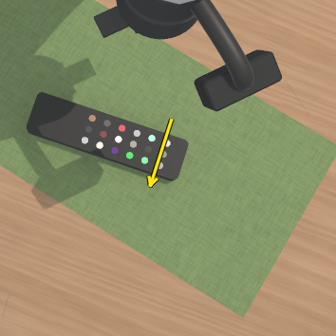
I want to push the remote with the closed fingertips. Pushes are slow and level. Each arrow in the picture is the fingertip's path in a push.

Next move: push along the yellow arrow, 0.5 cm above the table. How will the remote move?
It slides, and turns clockwise by about 35° (seen from above).
